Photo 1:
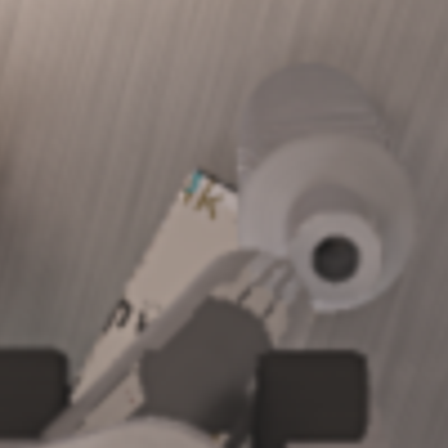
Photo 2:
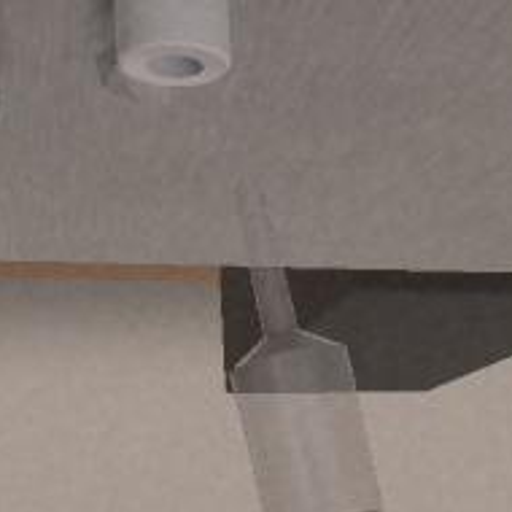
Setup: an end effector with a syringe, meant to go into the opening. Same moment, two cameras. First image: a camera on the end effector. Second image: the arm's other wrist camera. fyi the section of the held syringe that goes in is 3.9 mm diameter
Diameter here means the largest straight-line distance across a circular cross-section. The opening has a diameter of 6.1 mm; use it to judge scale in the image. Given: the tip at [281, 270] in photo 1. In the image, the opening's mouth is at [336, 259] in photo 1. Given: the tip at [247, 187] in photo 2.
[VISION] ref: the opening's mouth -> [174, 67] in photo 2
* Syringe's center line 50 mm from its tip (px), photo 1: [182, 399]
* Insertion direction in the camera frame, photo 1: [0.04, -0.32, 0.95]
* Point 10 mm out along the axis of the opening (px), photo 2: [179, 164]
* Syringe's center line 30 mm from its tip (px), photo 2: [311, 461]
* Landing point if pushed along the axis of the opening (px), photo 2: [241, 69]
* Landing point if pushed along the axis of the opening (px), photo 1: [279, 246]
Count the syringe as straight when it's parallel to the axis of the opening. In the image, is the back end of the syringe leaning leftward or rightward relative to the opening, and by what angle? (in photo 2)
Rightward, 11°
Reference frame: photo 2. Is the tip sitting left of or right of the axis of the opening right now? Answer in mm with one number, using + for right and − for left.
+7
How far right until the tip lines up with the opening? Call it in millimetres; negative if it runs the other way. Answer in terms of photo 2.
-7
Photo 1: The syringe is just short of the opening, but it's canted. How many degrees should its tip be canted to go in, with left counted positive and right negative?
+11°
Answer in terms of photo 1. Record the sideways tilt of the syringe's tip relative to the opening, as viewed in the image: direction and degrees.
Right, 11°
